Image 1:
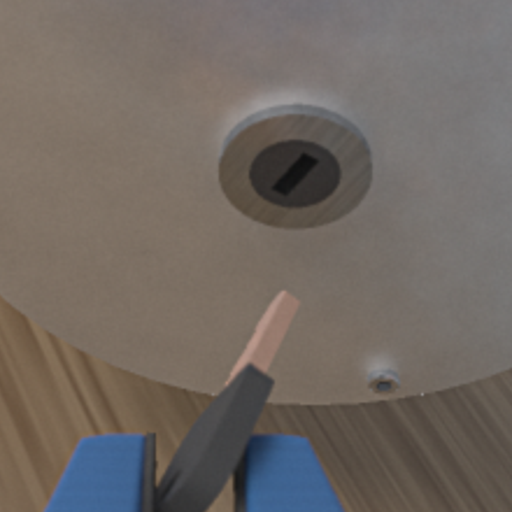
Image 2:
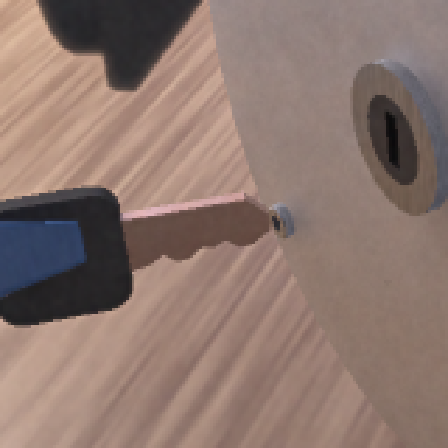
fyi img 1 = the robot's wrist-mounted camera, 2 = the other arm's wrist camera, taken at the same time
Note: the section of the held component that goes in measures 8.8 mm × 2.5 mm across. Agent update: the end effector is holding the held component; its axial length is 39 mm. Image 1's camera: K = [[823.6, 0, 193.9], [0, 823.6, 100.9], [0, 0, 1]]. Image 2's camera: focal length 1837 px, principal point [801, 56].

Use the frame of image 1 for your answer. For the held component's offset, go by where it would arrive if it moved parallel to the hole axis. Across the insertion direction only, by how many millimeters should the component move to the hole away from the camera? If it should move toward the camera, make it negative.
-4.7 mm
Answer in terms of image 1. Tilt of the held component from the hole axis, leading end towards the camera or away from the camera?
away
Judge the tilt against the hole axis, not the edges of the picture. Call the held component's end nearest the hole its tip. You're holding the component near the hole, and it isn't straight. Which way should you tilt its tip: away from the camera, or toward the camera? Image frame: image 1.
toward
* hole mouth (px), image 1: [294, 174]
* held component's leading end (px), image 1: [284, 301]
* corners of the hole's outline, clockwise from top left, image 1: [303, 152], [320, 160], [286, 196], [270, 188]
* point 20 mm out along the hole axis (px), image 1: [297, 268]
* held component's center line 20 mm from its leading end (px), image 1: [233, 398]
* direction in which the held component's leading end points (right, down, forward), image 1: [0.40, -0.40, 0.82]
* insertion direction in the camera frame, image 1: [0.08, -0.60, 0.80]
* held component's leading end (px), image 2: [268, 218]
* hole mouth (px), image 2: [392, 140]
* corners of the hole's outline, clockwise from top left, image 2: [385, 109], [396, 116], [400, 170], [389, 162]
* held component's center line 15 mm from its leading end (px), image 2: [163, 237]
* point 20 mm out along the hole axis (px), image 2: [275, 182]
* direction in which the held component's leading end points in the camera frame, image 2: [0.94, -0.15, 0.32]
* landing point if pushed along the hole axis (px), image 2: [398, 170]
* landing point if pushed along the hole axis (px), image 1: [282, 196]
